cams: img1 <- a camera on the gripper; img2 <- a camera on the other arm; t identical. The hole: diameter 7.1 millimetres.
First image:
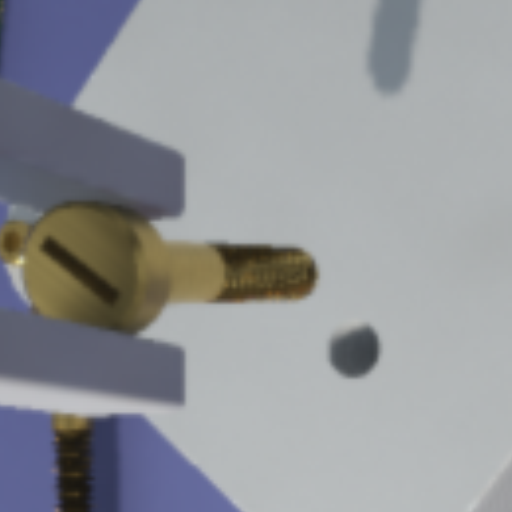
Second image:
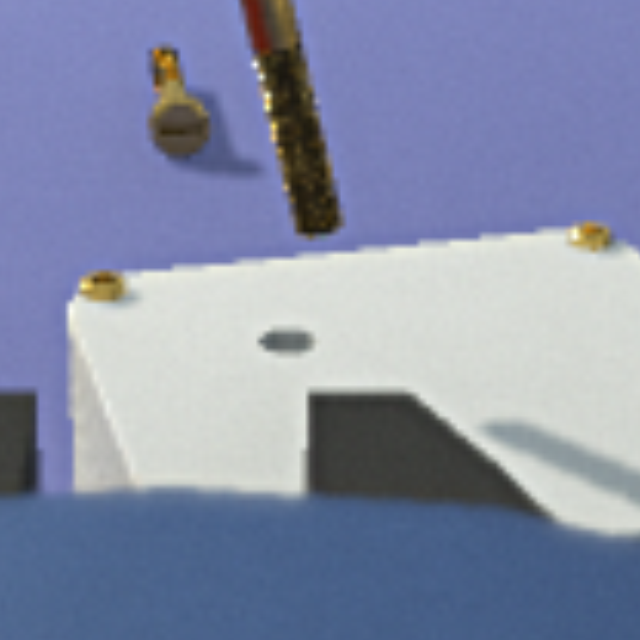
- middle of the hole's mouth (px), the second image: [287, 341]
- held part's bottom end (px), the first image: [294, 274]
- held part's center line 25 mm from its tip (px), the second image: [272, 27]
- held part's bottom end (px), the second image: [319, 228]
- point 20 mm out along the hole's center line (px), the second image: [288, 187]
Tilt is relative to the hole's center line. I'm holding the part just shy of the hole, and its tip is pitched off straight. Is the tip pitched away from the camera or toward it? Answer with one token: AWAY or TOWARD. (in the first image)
AWAY
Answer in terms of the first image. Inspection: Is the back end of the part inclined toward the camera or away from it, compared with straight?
The back end is inclined 11° toward the camera.
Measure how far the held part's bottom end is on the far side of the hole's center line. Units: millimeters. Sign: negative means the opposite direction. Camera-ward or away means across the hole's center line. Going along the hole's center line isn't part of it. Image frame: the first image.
0
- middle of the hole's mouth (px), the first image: [353, 349]
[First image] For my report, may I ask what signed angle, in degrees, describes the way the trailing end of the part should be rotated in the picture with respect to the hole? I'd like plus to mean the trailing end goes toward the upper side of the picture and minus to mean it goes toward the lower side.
+7°
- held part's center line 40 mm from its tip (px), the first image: [102, 271]
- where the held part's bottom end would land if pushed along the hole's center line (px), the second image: [317, 360]
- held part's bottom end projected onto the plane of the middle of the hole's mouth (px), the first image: [370, 298]
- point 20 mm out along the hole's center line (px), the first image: [261, 325]
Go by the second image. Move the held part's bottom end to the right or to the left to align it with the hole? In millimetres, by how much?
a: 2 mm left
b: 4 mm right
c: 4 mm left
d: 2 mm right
c
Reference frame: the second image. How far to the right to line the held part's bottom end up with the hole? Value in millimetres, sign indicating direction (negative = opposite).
-4
